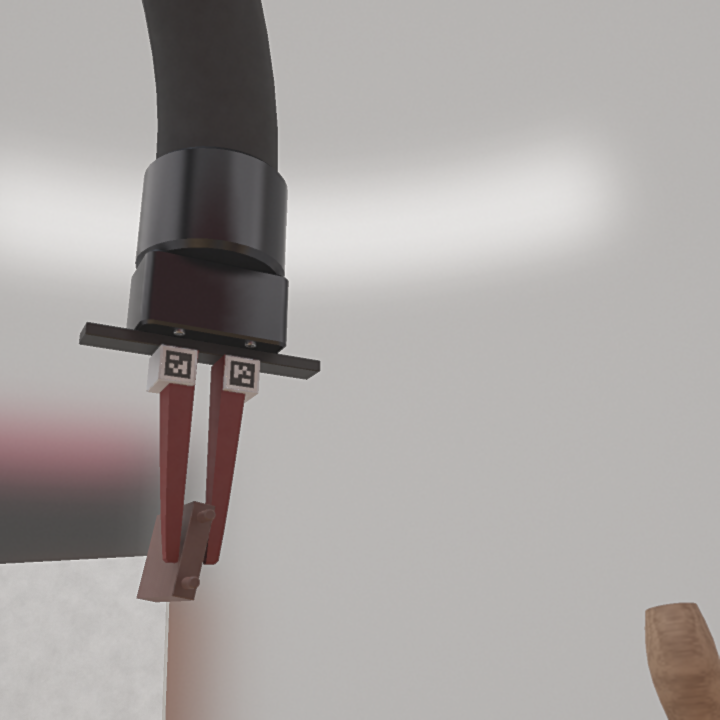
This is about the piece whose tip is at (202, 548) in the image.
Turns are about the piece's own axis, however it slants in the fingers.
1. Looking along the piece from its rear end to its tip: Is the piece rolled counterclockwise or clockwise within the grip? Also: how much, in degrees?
Counterclockwise, 9°
